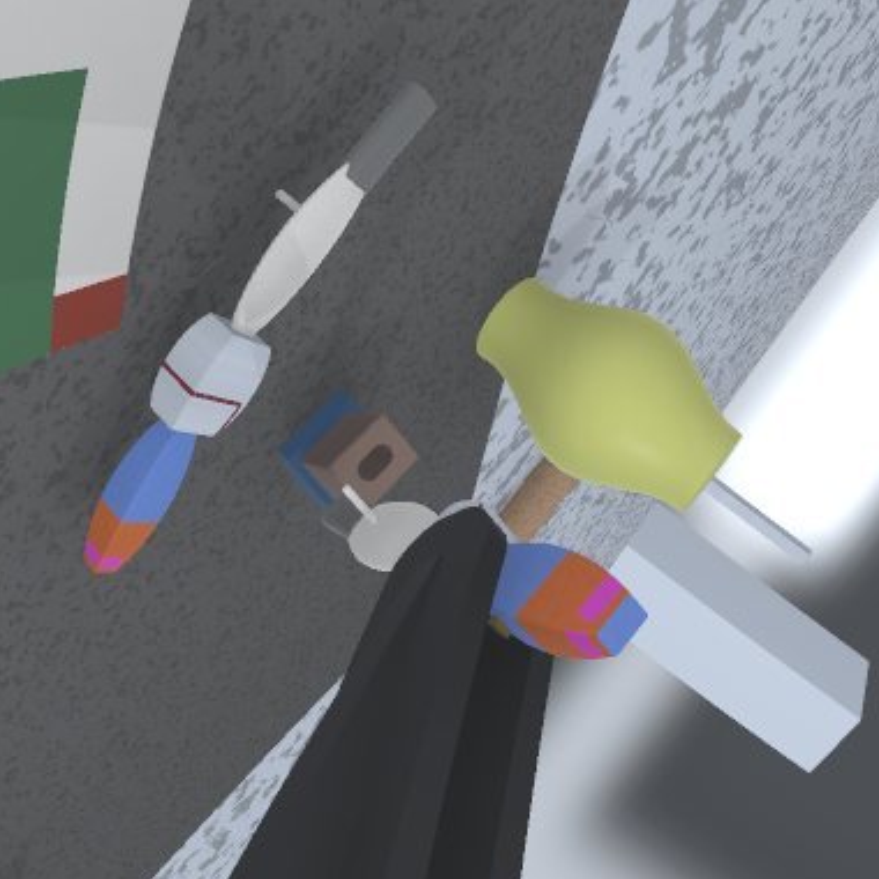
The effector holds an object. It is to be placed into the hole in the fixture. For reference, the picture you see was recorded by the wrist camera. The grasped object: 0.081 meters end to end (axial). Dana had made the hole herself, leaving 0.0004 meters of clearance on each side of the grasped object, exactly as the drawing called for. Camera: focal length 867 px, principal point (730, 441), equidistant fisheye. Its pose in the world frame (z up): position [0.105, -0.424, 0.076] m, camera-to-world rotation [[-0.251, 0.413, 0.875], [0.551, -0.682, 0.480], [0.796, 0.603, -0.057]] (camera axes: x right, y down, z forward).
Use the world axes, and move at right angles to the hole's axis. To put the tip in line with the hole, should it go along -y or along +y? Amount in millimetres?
+y, 11.5 mm
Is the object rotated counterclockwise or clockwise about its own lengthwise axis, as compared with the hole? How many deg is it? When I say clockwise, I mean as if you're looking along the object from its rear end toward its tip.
0°
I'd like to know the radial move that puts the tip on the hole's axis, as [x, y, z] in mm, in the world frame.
[0.3, 11.5, 0.3]
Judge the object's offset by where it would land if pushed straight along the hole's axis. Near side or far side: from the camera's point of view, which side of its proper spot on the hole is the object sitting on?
Near side
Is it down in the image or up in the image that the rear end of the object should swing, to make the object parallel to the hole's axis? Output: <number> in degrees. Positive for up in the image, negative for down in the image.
1
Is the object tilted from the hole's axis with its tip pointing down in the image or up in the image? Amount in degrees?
Up, 1°
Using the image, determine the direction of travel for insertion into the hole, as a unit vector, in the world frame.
[0.79, 0.00, -0.62]
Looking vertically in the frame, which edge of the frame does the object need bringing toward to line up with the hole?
The top edge
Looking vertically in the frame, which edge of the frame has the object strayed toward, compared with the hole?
The bottom edge
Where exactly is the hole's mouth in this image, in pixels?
(375, 462)
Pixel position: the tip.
(337, 510)
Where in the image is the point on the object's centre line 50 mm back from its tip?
(466, 565)
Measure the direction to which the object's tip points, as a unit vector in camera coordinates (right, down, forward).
[-0.69, -0.06, 0.73]
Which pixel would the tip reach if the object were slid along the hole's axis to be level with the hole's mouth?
(328, 507)
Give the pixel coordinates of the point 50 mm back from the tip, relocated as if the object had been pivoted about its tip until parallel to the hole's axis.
(468, 561)
